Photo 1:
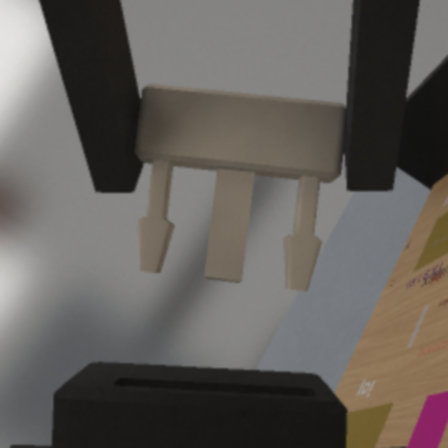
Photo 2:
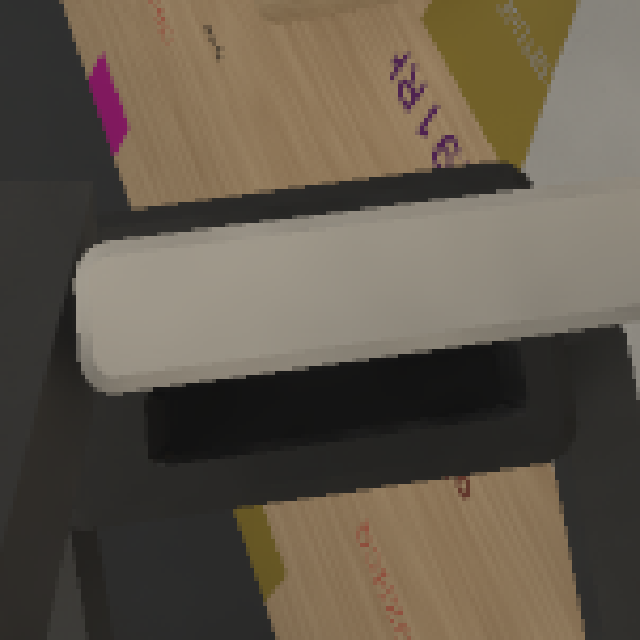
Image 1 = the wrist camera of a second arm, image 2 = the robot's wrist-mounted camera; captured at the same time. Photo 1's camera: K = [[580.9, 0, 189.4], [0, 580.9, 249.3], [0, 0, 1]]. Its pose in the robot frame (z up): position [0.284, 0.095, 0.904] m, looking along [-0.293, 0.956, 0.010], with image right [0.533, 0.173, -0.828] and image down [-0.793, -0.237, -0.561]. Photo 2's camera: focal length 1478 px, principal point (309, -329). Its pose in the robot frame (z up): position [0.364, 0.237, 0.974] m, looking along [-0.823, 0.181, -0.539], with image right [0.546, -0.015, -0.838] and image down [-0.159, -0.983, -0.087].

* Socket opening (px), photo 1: (214, 386)
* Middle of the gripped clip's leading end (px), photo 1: (222, 280)
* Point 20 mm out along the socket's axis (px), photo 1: (219, 278)
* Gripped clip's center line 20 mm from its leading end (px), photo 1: (234, 181)
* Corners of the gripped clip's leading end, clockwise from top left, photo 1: (139, 271), (143, 270), (303, 289), (307, 291)
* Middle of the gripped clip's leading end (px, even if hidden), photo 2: (335, 304)
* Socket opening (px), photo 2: (336, 401)
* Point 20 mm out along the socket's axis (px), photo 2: (340, 406)
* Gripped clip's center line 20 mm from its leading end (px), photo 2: (358, 292)
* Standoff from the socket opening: 19.4 mm
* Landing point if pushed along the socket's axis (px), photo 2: (332, 311)
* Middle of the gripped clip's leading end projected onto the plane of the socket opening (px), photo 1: (218, 378)
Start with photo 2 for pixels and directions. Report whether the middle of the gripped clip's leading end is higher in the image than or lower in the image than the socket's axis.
Higher
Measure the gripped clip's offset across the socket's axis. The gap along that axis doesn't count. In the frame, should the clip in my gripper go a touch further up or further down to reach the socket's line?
down
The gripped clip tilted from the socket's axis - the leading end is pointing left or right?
Left
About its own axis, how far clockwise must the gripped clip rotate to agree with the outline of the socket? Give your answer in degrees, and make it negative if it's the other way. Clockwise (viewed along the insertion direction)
0
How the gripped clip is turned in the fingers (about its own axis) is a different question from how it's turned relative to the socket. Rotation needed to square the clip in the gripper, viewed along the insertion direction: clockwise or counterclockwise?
Clockwise
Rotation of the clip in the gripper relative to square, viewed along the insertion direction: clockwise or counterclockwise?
Counterclockwise
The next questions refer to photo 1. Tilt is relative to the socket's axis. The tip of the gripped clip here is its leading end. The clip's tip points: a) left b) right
a
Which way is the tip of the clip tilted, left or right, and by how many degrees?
Left, 4 degrees
